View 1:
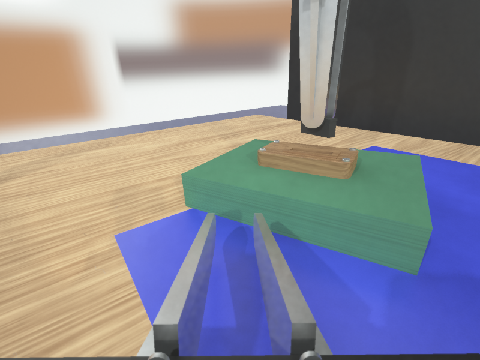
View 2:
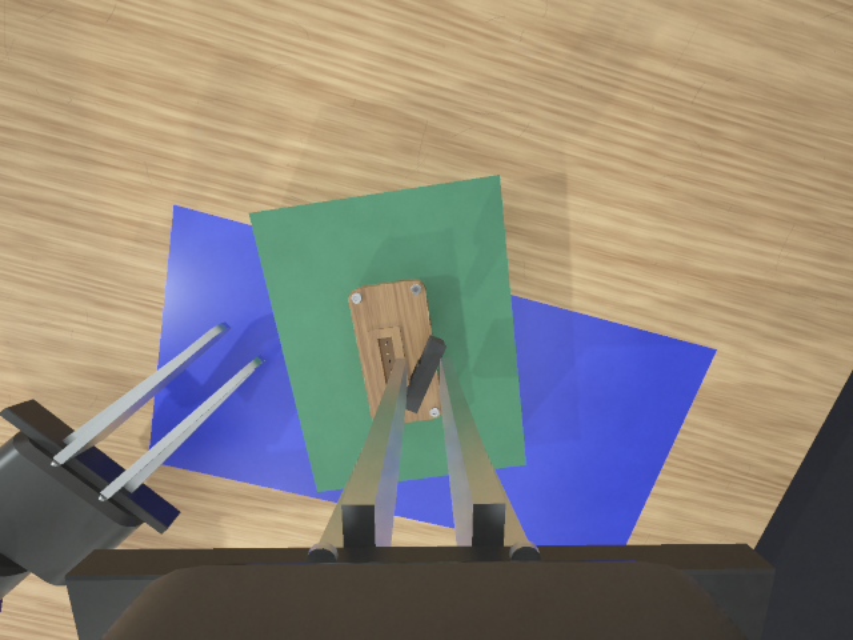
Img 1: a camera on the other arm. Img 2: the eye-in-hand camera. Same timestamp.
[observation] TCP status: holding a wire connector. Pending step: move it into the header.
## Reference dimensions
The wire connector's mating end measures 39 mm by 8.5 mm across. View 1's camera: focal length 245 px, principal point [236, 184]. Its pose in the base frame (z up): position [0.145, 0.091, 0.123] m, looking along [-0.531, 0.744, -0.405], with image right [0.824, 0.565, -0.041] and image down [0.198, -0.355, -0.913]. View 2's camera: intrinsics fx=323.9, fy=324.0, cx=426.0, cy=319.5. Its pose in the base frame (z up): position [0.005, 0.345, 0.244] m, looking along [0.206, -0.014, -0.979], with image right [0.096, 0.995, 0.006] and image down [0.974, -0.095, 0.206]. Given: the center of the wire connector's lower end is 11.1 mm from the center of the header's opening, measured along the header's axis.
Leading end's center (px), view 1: [316, 134]

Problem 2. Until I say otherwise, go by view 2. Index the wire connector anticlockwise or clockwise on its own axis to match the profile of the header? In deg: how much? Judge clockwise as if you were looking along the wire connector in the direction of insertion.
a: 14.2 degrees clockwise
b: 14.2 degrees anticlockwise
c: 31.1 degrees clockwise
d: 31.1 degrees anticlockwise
d

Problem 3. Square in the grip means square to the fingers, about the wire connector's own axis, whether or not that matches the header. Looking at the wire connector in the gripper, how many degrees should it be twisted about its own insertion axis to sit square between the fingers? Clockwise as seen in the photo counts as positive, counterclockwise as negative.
-22.8°

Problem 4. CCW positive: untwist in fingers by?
+22.8°

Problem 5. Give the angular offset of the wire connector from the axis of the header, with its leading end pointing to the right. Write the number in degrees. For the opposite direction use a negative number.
0.1
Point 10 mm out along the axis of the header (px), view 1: [312, 140]
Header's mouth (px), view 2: [389, 368]

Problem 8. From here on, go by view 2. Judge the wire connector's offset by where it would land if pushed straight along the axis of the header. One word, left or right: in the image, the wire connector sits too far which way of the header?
right
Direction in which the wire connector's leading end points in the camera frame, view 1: [0.06, 0.92, 0.38]
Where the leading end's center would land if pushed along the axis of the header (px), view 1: [315, 145]
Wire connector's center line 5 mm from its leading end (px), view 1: [317, 129]

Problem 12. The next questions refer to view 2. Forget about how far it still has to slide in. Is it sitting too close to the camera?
Yes

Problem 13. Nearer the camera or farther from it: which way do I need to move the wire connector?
Farther from it.
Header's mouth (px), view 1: [311, 150]
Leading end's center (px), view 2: [423, 367]
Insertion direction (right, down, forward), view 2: [-0.01, -0.21, 0.98]

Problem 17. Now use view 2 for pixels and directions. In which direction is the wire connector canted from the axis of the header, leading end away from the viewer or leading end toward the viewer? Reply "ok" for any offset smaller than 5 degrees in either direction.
ok
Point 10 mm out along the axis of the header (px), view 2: [388, 374]
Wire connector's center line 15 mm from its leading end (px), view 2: [423, 376]
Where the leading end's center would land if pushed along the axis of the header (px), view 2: [423, 361]

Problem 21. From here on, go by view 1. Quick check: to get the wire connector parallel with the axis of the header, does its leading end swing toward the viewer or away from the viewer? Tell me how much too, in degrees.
Away, 0.9 degrees
